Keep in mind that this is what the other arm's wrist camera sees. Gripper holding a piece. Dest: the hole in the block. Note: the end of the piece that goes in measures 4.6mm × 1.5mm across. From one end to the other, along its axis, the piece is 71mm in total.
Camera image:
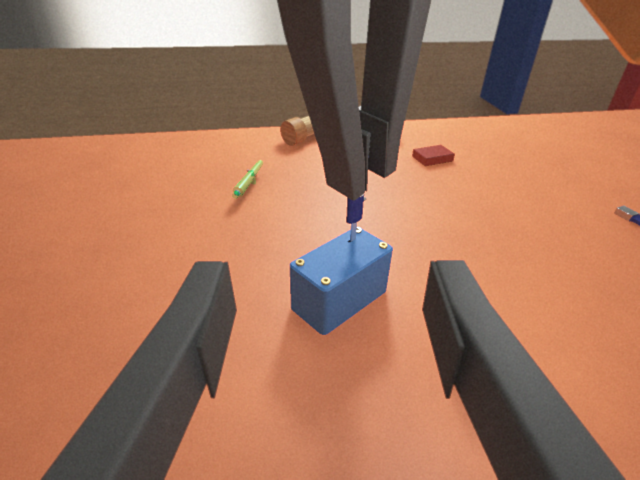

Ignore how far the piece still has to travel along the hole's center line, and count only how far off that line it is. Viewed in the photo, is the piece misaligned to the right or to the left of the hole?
Right
